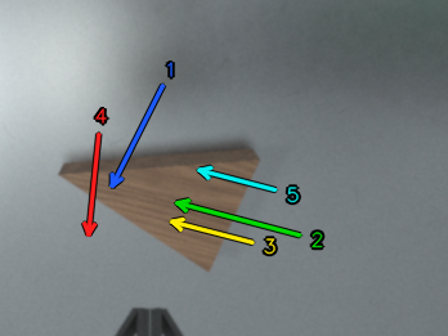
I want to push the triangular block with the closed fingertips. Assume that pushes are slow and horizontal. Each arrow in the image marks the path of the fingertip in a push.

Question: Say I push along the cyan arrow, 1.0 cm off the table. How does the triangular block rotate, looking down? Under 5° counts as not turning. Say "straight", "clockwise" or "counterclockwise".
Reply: counterclockwise
